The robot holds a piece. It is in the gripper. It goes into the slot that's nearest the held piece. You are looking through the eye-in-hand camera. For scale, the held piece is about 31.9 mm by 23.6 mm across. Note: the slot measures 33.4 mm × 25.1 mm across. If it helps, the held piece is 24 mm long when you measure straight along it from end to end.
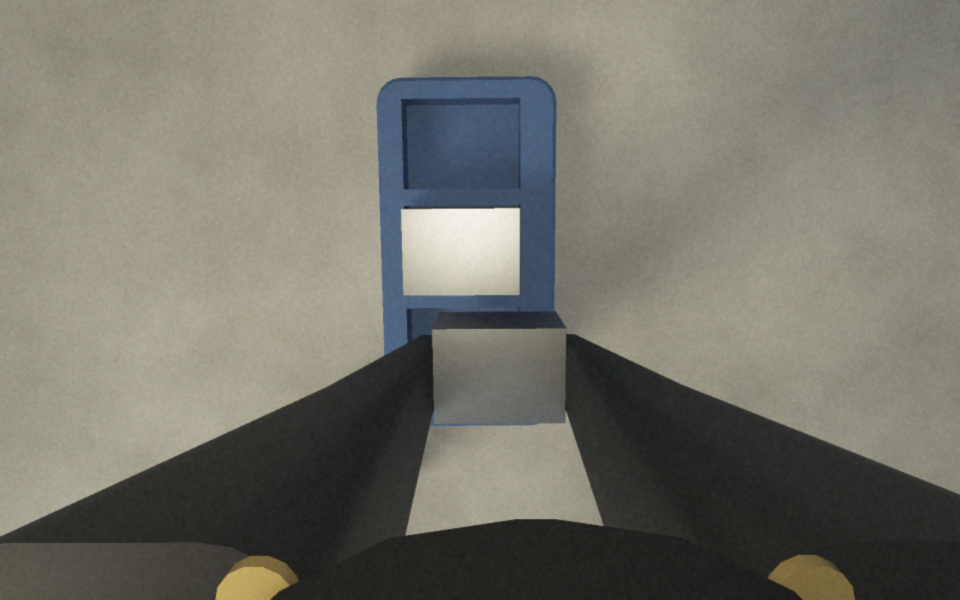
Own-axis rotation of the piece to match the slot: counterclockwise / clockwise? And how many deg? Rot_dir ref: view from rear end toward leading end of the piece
0°

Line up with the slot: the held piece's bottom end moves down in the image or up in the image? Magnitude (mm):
down, 1.8 mm

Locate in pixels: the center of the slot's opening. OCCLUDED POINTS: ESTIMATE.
(463, 349)

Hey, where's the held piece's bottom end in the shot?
(497, 353)

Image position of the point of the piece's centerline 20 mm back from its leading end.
(499, 372)

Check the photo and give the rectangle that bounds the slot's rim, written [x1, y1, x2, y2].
[406, 307, 520, 390]

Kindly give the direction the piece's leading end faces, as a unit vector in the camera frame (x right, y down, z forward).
[0.01, -0.15, 0.99]

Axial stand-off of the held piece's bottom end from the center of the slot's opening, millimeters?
Can't tell exactly when looking along the axis: roughly 9 to 29 mm. A side view would settle it.

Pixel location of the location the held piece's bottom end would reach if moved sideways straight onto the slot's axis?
(462, 359)

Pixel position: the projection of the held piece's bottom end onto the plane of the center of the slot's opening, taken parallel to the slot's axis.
(497, 343)

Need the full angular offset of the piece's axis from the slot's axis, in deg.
0°

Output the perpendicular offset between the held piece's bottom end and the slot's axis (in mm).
10.0 mm
